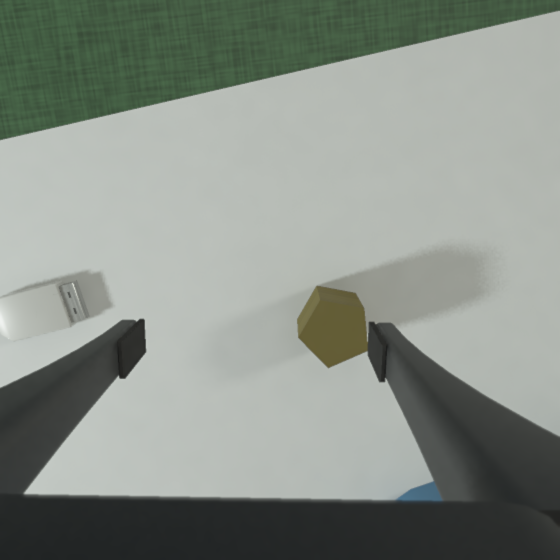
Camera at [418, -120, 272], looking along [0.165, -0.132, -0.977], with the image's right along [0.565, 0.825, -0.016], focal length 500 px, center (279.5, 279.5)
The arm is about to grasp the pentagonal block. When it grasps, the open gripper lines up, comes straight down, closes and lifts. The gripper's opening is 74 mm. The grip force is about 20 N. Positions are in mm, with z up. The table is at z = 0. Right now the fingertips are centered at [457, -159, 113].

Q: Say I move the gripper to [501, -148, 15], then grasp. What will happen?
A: It's held firmly, and lifts cleanly.
